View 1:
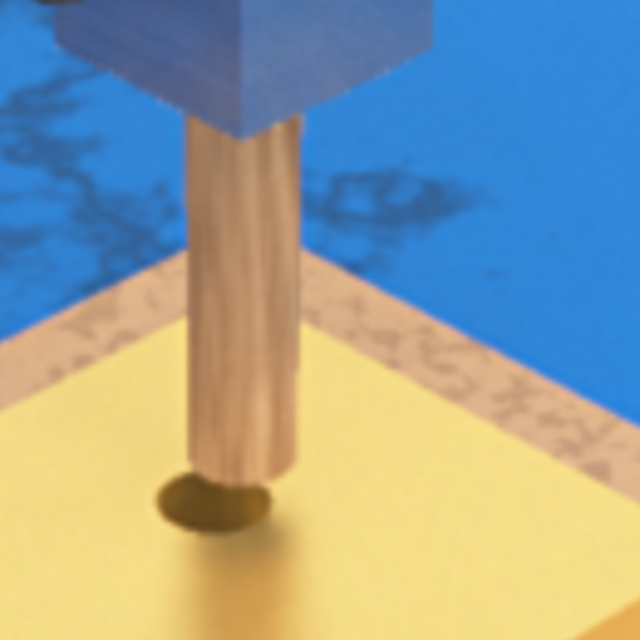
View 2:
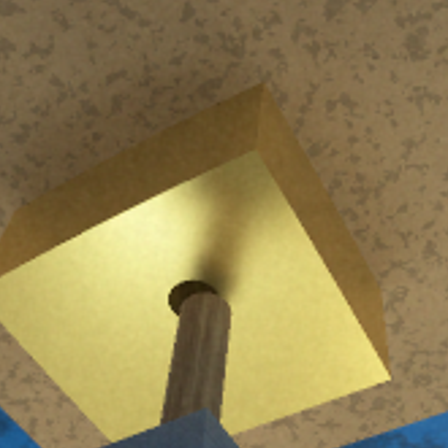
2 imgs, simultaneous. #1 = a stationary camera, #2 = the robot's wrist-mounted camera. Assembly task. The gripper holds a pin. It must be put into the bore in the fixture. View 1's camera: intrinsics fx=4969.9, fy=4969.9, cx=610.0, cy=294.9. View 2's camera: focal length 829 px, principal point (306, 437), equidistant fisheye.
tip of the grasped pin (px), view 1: (242, 463)
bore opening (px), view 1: (213, 501)
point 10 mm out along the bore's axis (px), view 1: (213, 397)
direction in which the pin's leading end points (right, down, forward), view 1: [-0.04, 0.85, 0.53]
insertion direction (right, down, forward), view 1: [-0.04, 0.85, 0.53]
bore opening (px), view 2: (194, 301)
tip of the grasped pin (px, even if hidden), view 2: (206, 309)
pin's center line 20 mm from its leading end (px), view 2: (195, 387)
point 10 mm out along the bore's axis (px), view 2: (188, 336)
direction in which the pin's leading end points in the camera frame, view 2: [0.00, -0.72, 0.69]
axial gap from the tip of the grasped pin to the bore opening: 2.9 mm
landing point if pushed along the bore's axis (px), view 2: (208, 299)
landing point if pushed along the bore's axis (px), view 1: (242, 493)
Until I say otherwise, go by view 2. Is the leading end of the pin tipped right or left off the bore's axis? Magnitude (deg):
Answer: 0.0°
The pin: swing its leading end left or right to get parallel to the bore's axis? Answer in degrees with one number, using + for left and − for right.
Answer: 0.0
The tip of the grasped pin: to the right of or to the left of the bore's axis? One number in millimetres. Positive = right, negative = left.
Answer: 2.4
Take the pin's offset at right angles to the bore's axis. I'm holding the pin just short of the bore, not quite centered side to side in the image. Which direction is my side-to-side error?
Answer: Rightward.
